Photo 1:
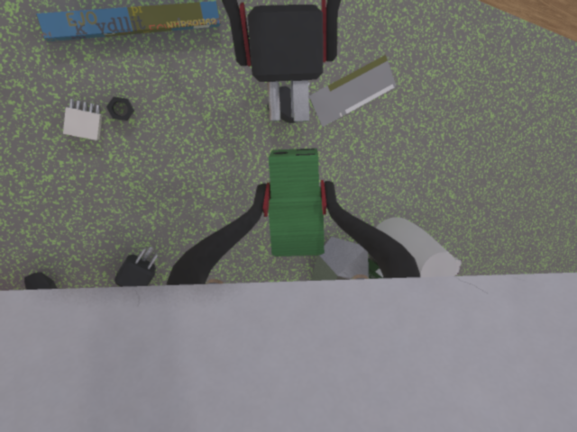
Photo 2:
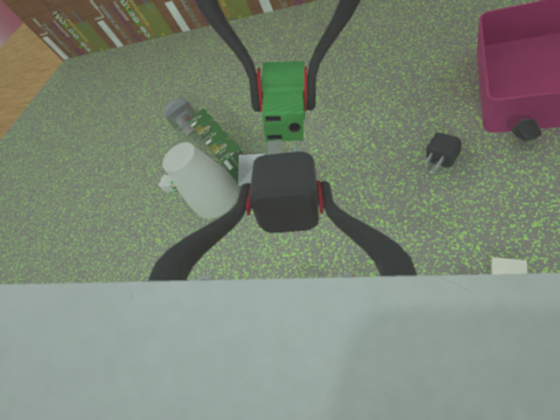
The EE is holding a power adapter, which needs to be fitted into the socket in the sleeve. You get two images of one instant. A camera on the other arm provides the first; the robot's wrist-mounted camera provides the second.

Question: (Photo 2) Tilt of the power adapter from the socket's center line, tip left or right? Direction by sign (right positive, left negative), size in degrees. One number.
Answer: 0.7
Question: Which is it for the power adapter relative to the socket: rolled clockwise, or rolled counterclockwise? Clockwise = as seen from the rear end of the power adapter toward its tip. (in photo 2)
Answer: counterclockwise
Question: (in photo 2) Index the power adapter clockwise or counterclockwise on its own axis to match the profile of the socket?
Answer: clockwise
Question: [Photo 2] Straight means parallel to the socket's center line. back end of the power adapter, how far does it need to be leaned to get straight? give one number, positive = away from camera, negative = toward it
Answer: +2.8°
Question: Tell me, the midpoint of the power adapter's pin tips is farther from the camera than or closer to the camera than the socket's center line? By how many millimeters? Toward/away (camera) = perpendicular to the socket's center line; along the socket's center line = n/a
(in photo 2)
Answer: 2 mm farther
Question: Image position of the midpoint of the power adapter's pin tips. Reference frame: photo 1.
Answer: [288, 120]
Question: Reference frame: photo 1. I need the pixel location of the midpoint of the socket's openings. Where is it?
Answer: [293, 152]
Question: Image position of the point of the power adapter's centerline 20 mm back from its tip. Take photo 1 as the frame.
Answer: [286, 71]
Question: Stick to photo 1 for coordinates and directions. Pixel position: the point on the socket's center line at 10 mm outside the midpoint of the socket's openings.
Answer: [292, 129]
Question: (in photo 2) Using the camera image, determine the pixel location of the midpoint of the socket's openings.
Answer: [283, 128]
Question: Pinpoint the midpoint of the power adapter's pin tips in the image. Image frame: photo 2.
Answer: [286, 149]
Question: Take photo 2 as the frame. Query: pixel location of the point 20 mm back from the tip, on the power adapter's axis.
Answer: [286, 178]
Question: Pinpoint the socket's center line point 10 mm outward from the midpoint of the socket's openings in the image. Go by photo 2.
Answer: [283, 141]
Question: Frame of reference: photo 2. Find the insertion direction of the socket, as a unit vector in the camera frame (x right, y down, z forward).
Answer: [0.00, -0.80, 0.59]
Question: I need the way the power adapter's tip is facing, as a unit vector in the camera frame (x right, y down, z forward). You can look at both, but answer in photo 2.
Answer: [0.01, -0.77, 0.63]
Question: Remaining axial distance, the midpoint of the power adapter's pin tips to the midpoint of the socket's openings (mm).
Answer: 14 mm
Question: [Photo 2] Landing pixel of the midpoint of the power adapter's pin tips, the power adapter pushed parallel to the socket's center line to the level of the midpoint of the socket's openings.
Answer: [287, 131]
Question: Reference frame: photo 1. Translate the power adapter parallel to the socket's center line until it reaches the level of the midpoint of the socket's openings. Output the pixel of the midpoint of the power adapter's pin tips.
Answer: [290, 151]
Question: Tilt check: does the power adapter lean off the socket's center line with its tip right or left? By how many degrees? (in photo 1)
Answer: 0.4° left
